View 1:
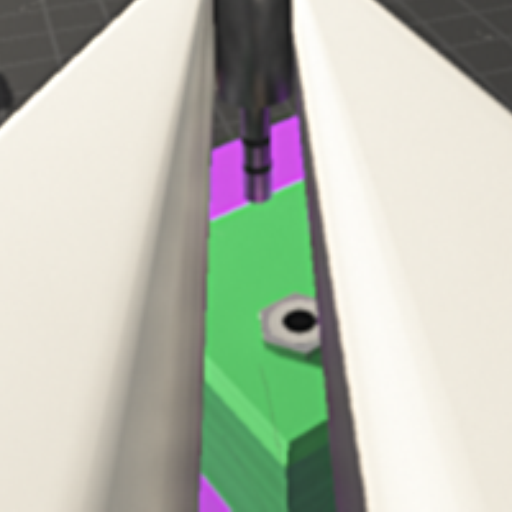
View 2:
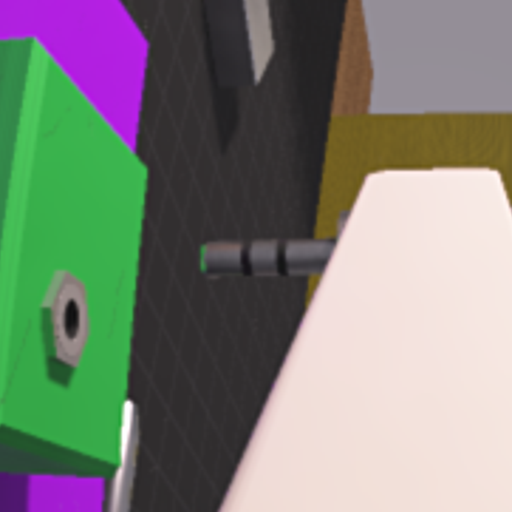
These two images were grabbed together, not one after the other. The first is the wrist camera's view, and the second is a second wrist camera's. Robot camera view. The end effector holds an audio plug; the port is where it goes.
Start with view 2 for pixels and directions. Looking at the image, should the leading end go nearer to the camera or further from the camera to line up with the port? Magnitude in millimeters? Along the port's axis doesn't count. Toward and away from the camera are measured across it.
1 mm nearer
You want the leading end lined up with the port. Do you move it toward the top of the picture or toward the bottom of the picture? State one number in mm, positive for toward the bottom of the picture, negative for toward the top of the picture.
6
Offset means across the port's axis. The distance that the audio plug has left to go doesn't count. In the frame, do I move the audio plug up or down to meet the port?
down
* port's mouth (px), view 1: (299, 321)
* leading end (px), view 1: (258, 199)
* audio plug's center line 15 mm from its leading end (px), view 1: (254, 82)
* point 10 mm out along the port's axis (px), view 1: (297, 250)
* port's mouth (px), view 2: (71, 319)
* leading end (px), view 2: (203, 259)
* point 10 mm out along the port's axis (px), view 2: (162, 320)
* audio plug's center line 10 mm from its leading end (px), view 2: (302, 256)
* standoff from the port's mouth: 14 mm
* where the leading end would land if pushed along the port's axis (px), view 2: (73, 260)
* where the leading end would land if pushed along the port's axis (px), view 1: (262, 297)
